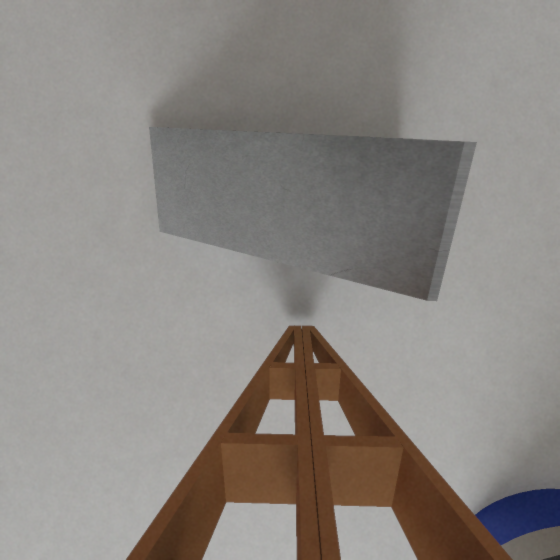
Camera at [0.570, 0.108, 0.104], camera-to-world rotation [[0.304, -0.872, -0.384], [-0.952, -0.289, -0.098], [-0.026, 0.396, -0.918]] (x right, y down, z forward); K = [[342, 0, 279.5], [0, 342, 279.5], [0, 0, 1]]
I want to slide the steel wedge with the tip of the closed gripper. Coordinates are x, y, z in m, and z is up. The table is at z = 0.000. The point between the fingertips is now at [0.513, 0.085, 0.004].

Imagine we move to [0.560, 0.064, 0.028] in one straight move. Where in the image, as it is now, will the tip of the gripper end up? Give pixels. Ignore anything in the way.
[460, 243]

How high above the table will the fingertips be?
0.028 m

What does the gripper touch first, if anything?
The steel wedge
